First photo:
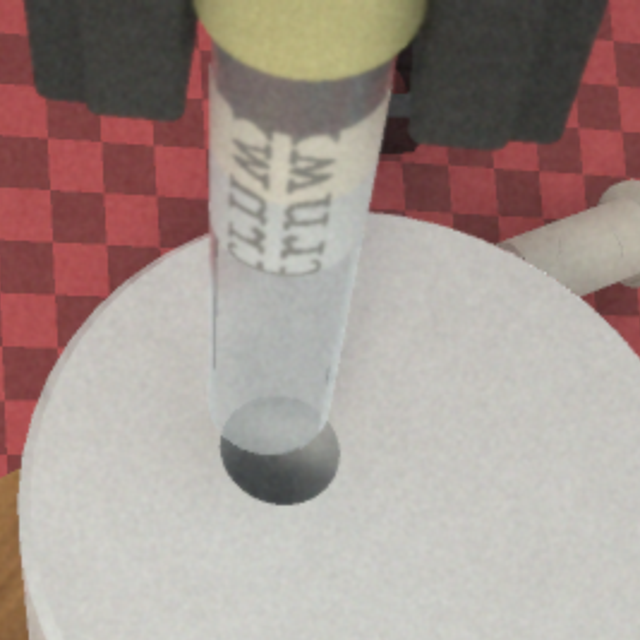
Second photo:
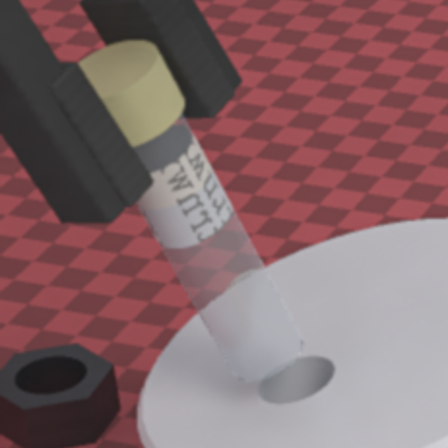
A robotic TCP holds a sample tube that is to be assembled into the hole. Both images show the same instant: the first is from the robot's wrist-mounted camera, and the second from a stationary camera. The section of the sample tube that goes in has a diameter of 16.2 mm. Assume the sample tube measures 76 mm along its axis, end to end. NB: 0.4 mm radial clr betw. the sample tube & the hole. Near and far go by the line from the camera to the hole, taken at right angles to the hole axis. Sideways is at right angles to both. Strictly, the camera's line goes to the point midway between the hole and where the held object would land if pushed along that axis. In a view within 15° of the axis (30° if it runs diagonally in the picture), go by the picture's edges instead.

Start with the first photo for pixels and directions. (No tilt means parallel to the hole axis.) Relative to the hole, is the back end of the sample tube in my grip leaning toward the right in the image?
No

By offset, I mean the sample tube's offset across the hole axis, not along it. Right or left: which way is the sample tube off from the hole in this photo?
It's off to the left.

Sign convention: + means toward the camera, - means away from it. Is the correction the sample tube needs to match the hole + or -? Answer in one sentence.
The correction is +.
